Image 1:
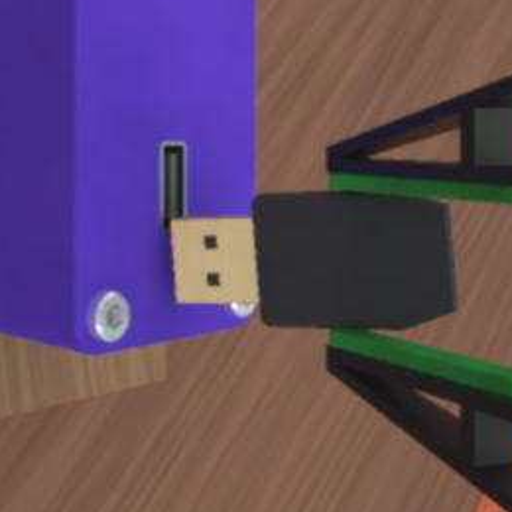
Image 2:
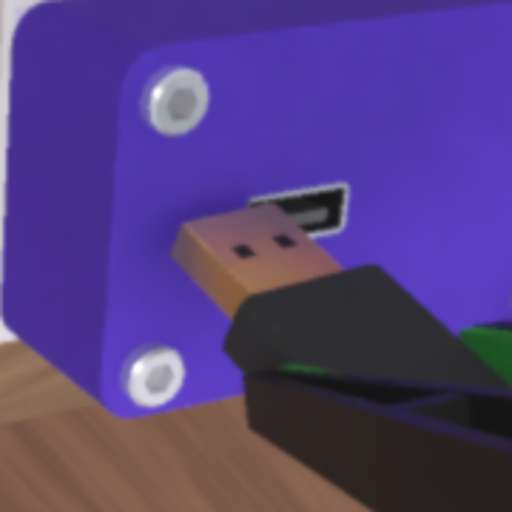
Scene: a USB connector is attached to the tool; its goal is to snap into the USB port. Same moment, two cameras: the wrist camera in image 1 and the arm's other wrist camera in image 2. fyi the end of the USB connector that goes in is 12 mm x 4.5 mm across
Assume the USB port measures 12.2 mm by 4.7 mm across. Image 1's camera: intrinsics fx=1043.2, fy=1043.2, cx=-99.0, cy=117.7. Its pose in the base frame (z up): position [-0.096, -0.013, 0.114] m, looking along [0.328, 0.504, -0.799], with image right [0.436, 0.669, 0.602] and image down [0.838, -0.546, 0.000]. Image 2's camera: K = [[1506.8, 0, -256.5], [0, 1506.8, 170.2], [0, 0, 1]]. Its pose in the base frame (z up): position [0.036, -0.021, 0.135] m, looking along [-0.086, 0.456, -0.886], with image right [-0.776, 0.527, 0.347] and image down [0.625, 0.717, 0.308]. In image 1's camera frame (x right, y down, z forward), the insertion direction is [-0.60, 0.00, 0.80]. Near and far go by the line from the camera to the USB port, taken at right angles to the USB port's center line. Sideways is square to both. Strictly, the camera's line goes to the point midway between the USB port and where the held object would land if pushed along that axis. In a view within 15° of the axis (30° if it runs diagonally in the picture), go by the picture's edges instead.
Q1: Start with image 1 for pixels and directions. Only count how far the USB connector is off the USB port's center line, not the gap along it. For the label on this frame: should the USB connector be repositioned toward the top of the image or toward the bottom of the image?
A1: Top
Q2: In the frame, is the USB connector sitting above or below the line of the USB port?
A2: Below
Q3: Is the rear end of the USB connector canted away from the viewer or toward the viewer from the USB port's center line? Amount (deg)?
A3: Away, 19°
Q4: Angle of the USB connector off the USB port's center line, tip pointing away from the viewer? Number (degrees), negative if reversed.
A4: -19
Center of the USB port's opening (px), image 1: [173, 186]
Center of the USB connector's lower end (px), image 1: [177, 259]
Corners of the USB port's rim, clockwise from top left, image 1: [162, 145], [183, 144], [183, 227], [162, 229]
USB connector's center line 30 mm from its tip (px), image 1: [404, 257]
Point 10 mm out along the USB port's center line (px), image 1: [231, 190]
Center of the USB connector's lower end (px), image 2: [220, 227]
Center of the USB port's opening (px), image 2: [295, 215]
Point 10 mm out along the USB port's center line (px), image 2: [363, 249]
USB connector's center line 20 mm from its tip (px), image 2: [355, 361]
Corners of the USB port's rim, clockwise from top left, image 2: [249, 202], [345, 186], [340, 227], [245, 244]
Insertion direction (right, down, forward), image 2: [-0.35, -0.31, 0.89]
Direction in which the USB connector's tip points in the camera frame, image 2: [-0.41, -0.60, 0.69]
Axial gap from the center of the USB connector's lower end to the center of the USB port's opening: 0.1 cm
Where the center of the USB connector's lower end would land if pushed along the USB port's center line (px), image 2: [213, 223]
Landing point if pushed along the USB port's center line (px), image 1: [170, 258]
